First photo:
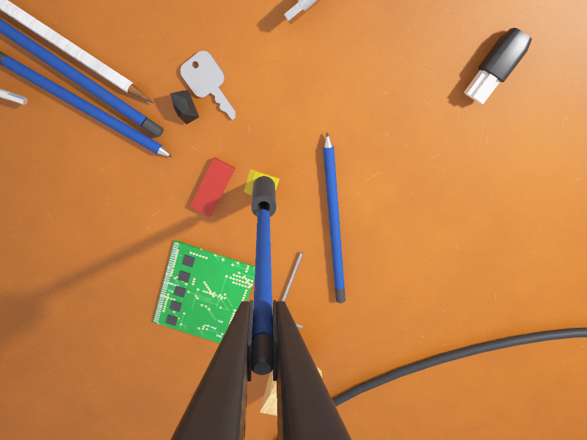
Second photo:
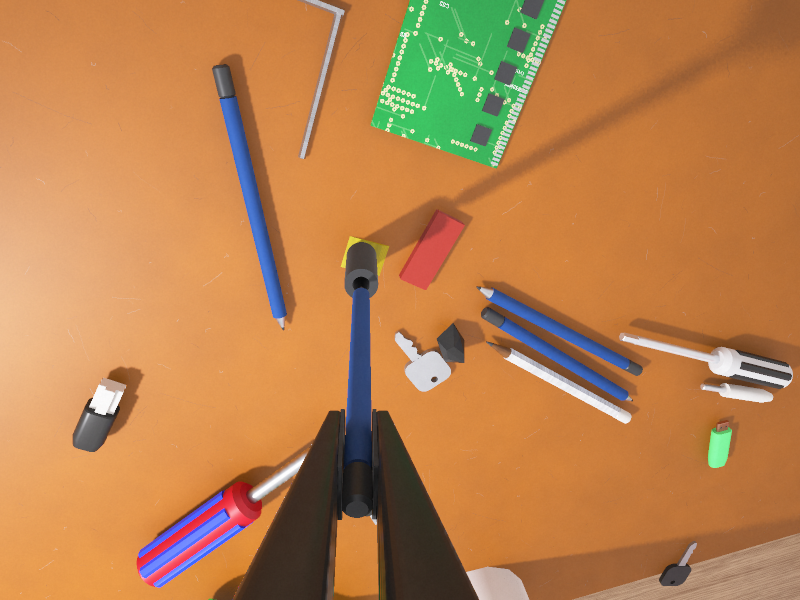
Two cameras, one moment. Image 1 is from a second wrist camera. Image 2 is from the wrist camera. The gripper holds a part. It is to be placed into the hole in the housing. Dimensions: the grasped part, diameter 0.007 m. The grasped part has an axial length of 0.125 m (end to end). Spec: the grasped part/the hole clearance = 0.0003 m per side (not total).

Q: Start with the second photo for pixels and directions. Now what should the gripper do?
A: It's lined up and straight, so guide it straight in.
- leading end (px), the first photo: [263, 209]
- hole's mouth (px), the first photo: [263, 207]
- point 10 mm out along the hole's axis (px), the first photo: [263, 214]
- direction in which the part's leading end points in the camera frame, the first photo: [-0.06, -0.41, 0.91]
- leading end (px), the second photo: [361, 287]
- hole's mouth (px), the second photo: [361, 284]
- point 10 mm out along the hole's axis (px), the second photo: [361, 294]
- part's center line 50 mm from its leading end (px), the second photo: [360, 344]
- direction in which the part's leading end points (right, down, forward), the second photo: [-0.06, -0.42, 0.91]
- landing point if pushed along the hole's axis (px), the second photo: [361, 284]
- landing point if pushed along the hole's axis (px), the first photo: [263, 207]
